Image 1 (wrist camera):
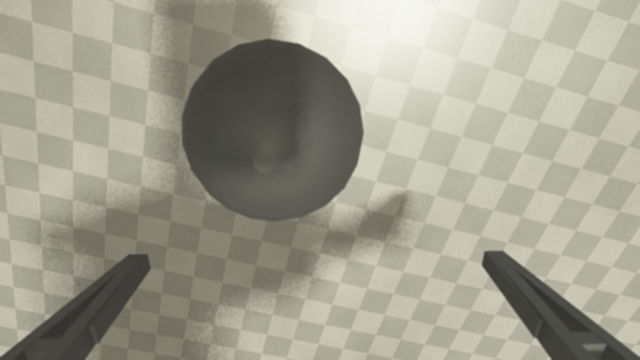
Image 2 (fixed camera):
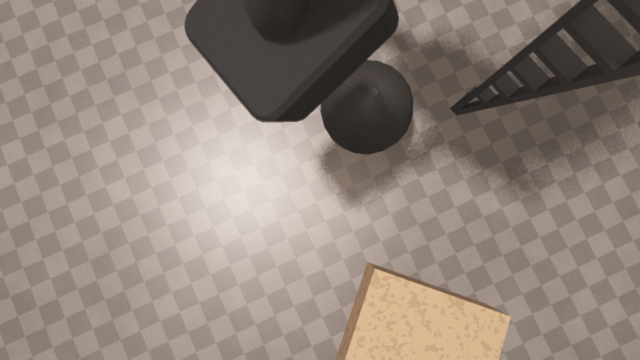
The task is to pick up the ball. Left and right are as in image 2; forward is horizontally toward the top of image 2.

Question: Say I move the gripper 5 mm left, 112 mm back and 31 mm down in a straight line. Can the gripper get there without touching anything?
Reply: No.
